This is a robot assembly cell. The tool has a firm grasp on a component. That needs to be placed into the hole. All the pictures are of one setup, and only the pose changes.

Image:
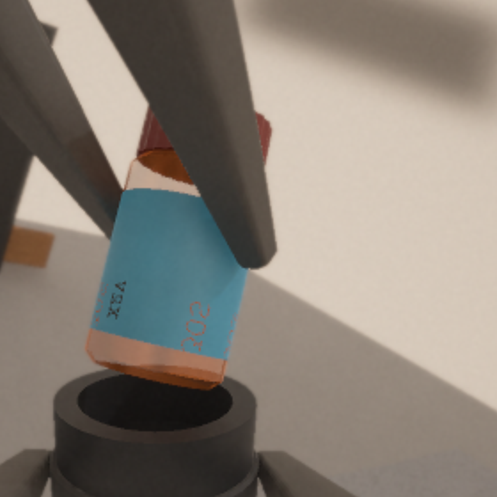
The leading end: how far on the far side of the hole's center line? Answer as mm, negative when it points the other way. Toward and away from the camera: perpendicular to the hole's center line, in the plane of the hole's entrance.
-6.6
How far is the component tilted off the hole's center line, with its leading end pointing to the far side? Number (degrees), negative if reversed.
-16
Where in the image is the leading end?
x=151, y=375
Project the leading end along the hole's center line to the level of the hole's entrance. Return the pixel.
x=150, y=410

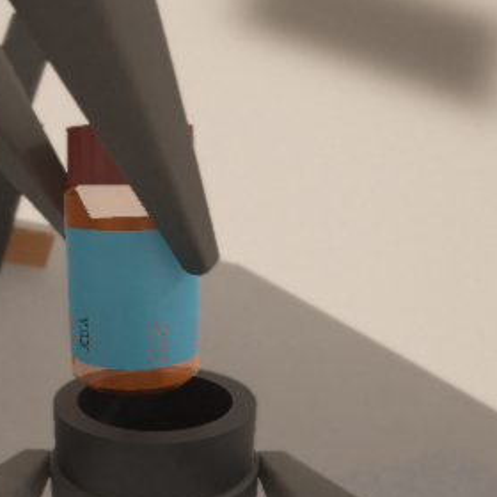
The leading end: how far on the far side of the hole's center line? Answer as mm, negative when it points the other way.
7.7
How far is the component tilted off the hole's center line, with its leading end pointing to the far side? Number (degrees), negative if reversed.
0
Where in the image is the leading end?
x=135, y=375
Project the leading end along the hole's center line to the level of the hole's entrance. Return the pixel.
x=135, y=385

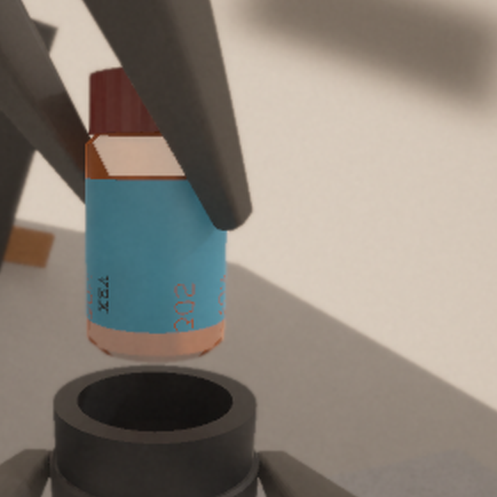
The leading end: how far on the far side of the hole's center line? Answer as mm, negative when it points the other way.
0.0
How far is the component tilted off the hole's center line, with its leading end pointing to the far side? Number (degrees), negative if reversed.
0
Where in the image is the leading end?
x=155, y=343
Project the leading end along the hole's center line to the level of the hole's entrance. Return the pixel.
x=155, y=398

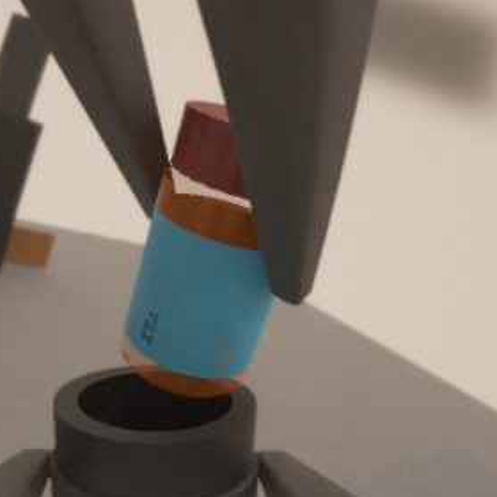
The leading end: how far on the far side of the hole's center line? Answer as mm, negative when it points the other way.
5.5
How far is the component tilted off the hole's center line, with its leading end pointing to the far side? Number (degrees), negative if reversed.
13
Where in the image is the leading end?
x=181, y=363
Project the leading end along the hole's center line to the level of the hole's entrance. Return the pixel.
x=180, y=389

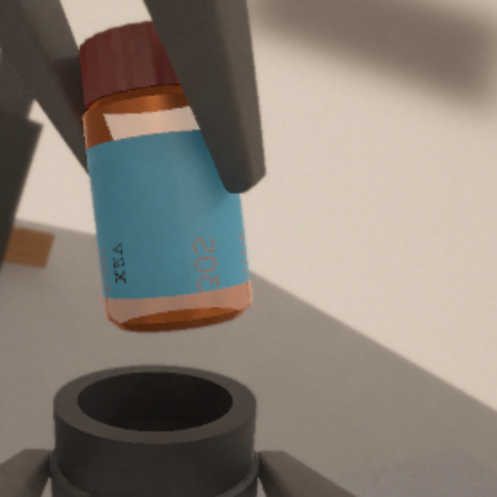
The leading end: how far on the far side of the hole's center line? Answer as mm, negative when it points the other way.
-6.9
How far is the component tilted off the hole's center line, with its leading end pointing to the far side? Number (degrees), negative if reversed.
-6
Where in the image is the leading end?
x=180, y=319
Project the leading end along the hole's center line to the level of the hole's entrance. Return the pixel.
x=178, y=411

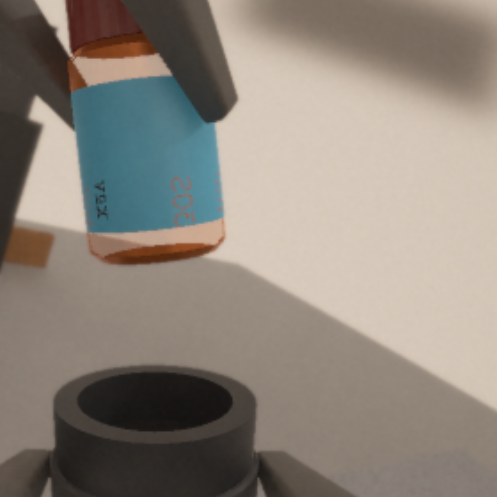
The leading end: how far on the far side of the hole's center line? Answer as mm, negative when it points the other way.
2.5
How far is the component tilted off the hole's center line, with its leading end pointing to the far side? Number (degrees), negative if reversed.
0
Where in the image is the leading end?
x=158, y=253
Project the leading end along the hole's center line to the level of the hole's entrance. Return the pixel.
x=157, y=394

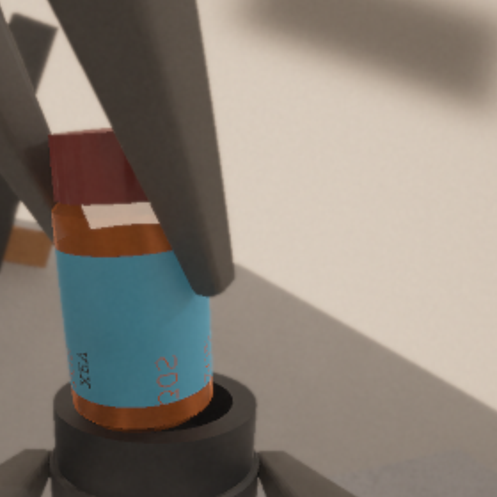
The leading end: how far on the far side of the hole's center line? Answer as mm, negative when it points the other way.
-5.9
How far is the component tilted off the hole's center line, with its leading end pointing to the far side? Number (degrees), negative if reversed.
5
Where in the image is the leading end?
x=143, y=402
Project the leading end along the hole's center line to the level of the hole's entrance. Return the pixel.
x=143, y=409

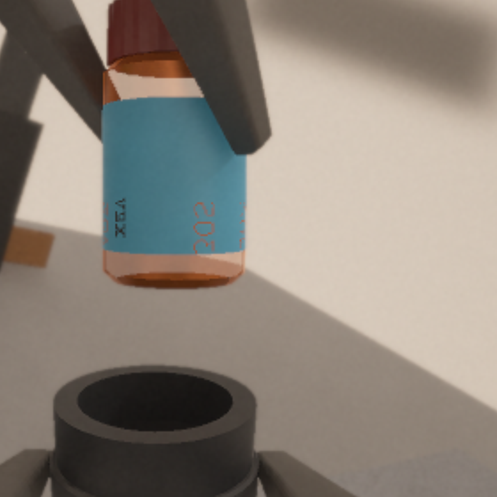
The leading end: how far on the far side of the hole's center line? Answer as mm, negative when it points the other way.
-2.2
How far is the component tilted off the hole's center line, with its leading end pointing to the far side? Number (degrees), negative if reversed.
-3
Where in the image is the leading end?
x=173, y=280
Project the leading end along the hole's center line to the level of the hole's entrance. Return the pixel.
x=172, y=402
